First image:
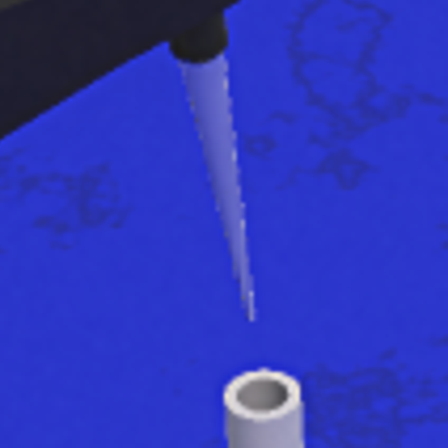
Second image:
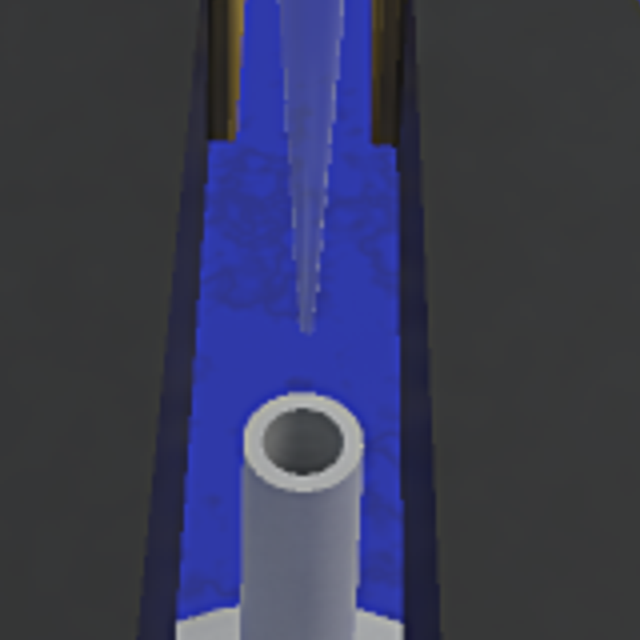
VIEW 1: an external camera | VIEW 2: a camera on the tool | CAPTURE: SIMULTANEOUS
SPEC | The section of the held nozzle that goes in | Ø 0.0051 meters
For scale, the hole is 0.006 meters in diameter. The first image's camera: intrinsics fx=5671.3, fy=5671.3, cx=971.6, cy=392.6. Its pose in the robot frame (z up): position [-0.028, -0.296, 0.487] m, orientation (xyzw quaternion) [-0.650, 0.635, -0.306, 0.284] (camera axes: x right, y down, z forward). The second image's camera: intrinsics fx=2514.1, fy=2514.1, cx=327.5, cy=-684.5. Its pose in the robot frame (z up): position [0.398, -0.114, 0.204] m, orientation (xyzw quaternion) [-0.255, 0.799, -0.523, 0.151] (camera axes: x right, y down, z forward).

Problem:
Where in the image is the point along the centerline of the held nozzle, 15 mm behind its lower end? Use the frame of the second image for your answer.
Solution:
(308, 181)
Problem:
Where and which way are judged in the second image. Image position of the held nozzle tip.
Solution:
(306, 328)
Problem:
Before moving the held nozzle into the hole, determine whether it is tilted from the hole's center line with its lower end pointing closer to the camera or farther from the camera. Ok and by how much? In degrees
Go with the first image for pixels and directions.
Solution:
2 degrees farther
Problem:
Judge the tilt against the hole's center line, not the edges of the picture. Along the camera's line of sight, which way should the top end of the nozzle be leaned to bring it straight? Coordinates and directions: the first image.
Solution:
Away from the camera
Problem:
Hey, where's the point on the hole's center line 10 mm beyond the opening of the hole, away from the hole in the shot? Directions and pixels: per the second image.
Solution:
(306, 339)
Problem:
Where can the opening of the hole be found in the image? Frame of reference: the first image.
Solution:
(262, 395)
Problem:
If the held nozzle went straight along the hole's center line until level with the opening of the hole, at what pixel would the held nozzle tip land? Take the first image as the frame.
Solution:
(255, 397)
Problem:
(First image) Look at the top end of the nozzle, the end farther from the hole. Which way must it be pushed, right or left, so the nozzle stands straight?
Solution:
Right
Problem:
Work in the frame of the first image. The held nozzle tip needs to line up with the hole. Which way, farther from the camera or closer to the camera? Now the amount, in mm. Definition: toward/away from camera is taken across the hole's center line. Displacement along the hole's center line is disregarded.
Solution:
0.4 mm farther
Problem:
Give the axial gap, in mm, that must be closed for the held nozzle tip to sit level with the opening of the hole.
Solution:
12.0 mm
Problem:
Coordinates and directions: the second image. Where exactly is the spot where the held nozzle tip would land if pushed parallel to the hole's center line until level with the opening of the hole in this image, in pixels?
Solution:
(302, 451)
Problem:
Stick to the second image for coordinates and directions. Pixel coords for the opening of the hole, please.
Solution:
(303, 441)
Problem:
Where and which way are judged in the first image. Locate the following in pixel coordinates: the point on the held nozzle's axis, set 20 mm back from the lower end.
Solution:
(226, 187)
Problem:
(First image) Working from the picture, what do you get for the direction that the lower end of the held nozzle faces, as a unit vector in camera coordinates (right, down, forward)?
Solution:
[0.05, 0.73, 0.69]
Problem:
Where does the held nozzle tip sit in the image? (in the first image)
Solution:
(251, 318)
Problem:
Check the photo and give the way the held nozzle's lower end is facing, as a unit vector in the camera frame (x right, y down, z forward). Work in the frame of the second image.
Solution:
[-0.01, 0.87, 0.50]
